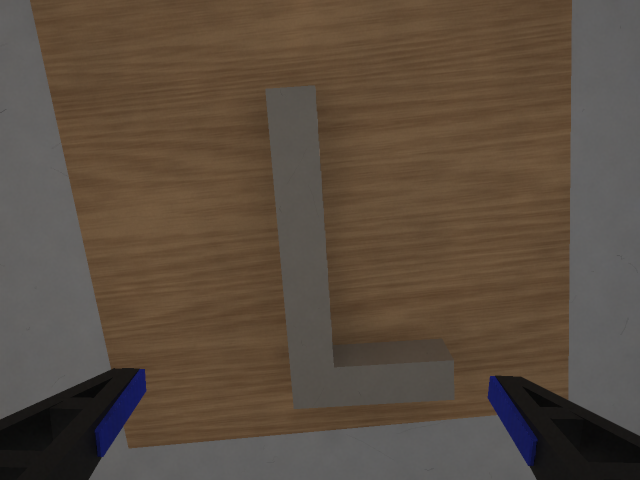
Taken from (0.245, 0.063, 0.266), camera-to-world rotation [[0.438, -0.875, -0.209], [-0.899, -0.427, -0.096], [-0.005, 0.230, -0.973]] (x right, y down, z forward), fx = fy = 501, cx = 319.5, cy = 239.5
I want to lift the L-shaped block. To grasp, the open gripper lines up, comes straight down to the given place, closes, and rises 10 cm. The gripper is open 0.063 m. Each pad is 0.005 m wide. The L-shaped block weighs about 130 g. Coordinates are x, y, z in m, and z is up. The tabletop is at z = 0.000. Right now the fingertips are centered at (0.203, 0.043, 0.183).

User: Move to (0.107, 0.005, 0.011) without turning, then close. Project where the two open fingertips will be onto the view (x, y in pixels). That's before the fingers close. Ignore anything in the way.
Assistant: (250, 392) and (362, 394)

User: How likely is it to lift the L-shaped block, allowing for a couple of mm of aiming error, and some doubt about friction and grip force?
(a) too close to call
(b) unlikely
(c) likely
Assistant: b
